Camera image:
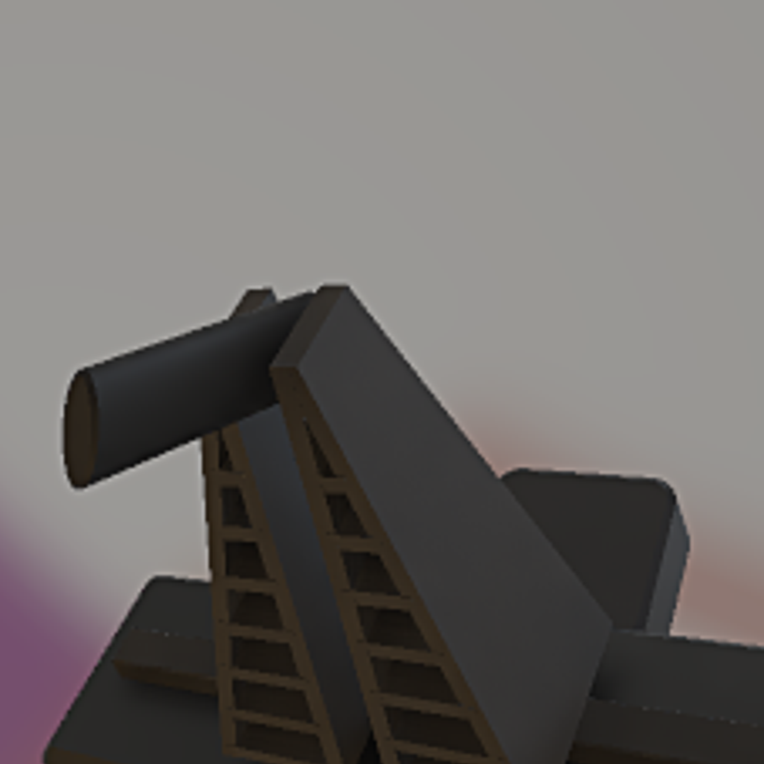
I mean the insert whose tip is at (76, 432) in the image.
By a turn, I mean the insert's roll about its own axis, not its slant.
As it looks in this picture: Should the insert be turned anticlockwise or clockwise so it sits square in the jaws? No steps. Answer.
anticlockwise

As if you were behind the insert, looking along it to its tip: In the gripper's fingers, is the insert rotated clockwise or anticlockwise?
anticlockwise

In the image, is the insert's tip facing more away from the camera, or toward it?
toward
